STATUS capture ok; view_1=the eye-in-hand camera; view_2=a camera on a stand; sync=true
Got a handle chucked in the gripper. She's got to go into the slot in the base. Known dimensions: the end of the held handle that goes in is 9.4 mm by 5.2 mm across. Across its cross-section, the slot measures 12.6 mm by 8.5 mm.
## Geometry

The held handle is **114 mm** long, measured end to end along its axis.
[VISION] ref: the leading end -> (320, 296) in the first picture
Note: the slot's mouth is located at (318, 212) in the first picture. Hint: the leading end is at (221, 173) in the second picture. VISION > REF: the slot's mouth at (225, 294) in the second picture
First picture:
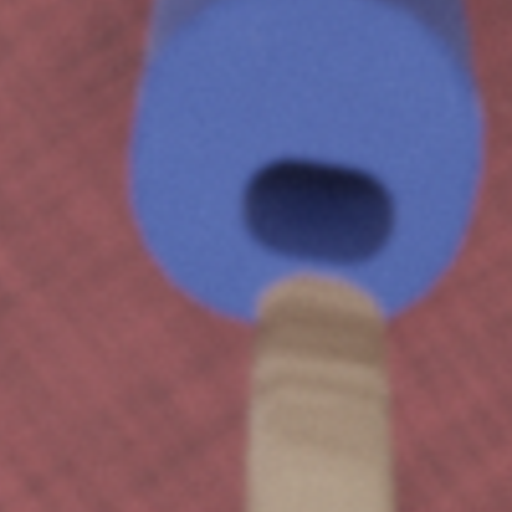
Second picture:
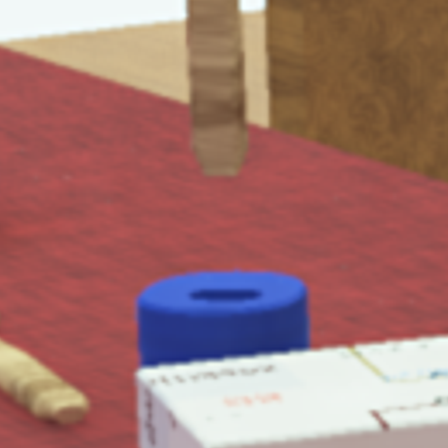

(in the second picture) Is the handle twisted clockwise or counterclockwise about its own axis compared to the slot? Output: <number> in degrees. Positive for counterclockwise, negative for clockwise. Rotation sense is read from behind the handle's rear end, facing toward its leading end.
0
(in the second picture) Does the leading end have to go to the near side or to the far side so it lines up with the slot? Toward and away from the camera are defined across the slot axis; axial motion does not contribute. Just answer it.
near side
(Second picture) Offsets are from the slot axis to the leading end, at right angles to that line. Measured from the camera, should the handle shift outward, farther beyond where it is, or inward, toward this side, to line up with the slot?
Inward
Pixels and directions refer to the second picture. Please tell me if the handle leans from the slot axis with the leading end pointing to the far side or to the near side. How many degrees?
0°
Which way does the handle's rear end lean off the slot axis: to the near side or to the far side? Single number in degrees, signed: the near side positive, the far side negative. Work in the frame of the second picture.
0
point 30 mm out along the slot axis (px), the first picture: (318, 369)
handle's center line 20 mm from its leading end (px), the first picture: (320, 414)
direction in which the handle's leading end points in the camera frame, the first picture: [-0.03, -0.55, 0.84]
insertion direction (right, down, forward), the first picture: [-0.03, -0.54, 0.84]
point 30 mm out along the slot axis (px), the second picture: (216, 118)
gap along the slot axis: 20.3 mm
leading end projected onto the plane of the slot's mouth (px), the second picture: (227, 292)
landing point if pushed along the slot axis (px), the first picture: (320, 195)
